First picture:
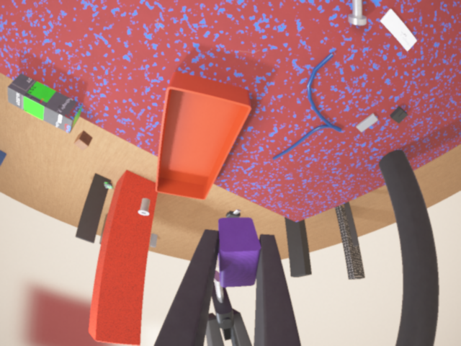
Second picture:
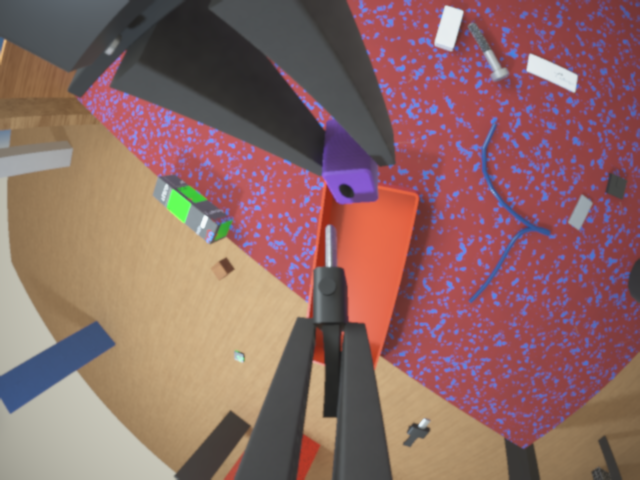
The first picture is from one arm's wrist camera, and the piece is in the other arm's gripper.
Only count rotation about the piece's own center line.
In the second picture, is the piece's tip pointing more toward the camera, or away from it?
Away
